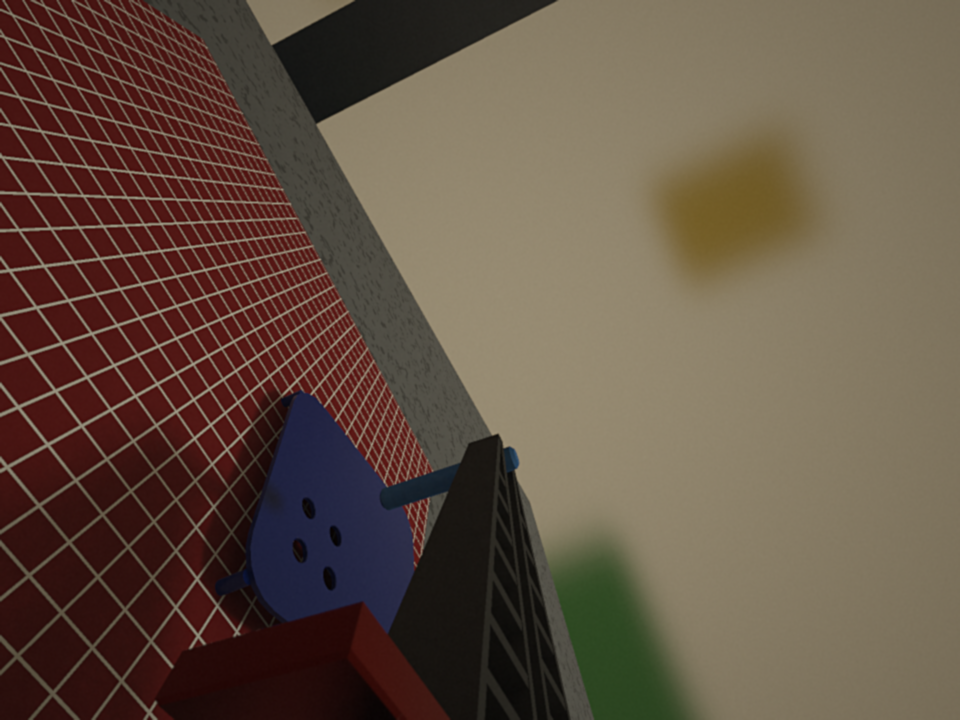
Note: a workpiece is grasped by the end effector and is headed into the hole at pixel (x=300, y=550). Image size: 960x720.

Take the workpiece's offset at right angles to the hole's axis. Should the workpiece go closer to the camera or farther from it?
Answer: Closer
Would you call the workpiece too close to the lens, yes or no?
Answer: No
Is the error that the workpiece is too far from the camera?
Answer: Yes
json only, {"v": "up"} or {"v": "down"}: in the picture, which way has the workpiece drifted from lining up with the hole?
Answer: {"v": "up"}
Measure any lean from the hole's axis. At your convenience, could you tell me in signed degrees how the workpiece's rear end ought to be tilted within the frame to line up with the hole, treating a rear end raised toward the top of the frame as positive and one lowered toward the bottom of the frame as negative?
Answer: +3.6°
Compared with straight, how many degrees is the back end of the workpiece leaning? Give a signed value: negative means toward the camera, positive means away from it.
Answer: -2.3°
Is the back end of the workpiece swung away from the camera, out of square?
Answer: No
